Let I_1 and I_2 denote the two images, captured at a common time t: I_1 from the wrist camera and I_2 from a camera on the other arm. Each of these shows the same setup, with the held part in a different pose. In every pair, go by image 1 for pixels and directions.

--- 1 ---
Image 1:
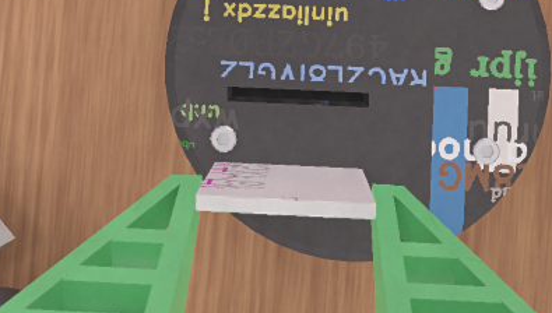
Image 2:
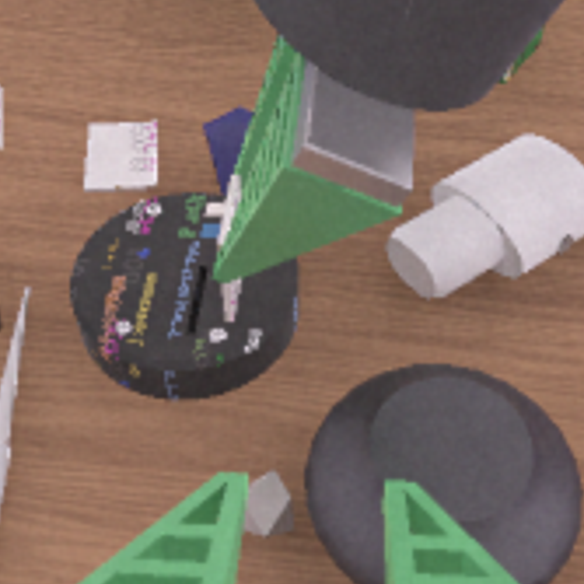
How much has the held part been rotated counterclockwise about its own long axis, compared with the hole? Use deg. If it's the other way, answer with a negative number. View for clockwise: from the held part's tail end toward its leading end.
0

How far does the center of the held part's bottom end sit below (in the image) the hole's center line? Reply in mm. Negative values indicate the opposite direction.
12

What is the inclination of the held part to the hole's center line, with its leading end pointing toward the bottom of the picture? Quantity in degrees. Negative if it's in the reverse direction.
0

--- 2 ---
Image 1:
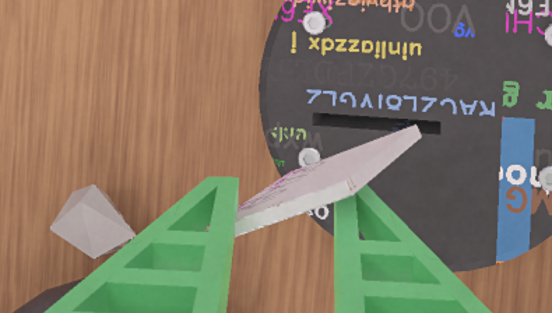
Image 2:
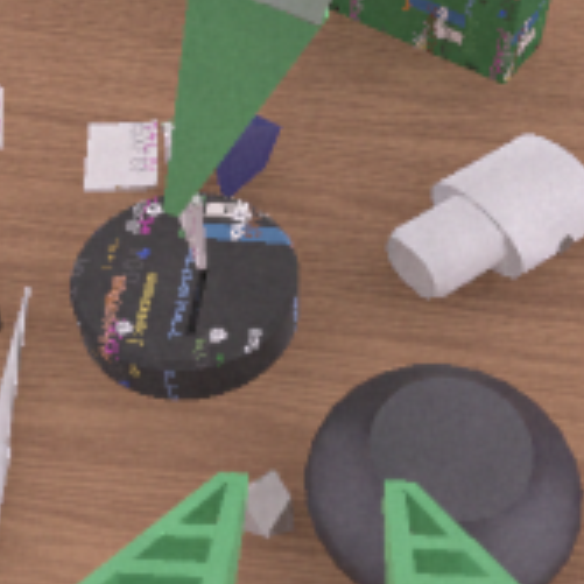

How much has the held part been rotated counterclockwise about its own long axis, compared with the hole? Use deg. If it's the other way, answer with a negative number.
26

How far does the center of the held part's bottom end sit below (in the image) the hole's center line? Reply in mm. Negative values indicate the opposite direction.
0

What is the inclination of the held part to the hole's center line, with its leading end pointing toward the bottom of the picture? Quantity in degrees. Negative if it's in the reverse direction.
-4

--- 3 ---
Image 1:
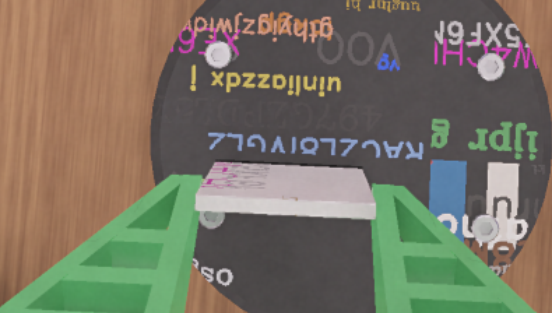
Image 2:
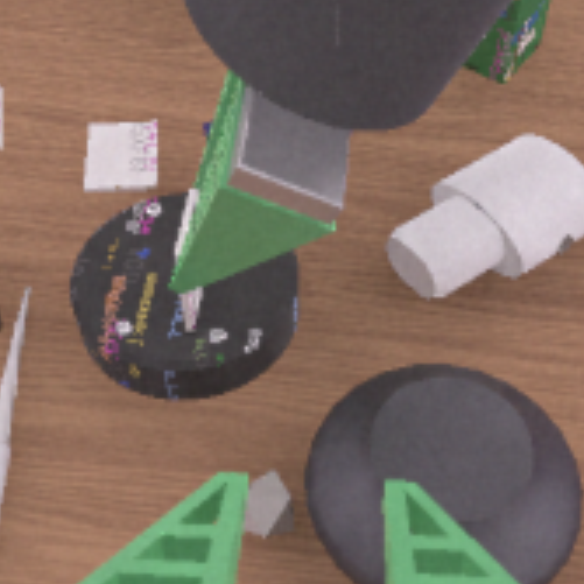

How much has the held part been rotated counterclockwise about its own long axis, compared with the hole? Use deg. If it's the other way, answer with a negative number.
0

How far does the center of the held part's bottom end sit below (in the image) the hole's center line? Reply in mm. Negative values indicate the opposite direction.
0

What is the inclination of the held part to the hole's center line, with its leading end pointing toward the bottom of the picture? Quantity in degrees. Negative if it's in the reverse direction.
0

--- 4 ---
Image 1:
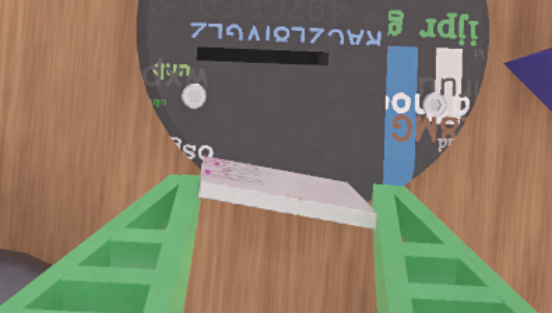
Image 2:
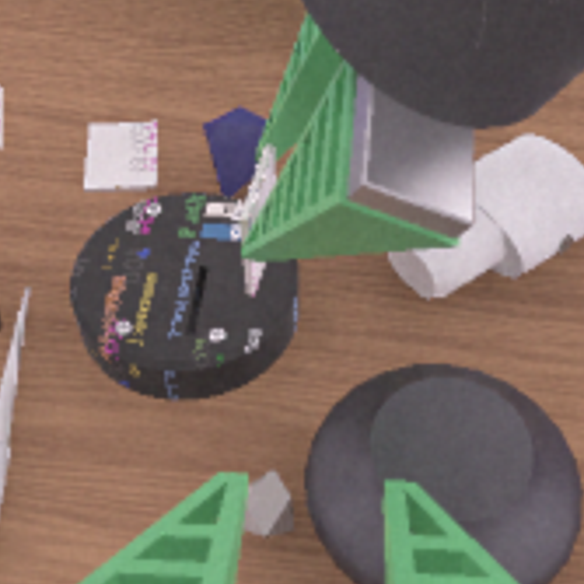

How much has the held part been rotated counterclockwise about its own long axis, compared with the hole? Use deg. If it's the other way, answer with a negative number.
-8

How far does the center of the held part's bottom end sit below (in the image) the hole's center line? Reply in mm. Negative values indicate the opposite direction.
19

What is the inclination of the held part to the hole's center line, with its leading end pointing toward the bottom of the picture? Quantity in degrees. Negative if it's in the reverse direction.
0

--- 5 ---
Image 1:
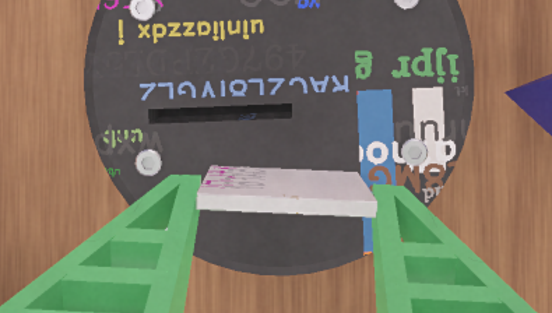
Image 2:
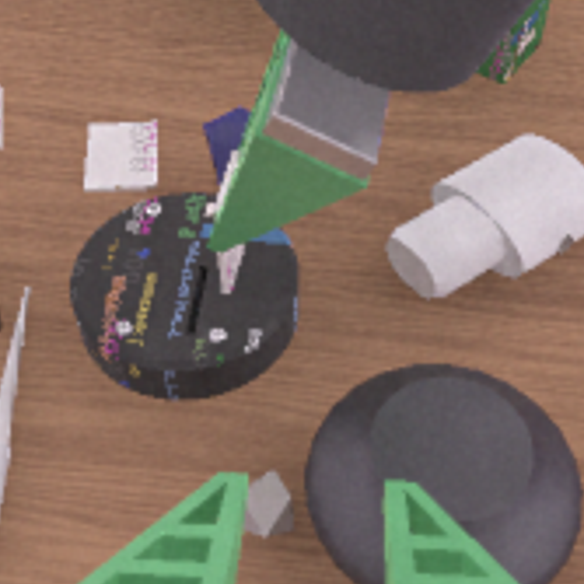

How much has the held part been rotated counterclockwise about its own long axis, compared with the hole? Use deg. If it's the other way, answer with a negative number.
-5

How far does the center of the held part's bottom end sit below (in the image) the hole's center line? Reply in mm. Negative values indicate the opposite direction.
10

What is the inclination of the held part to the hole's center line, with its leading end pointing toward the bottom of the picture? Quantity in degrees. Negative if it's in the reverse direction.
1
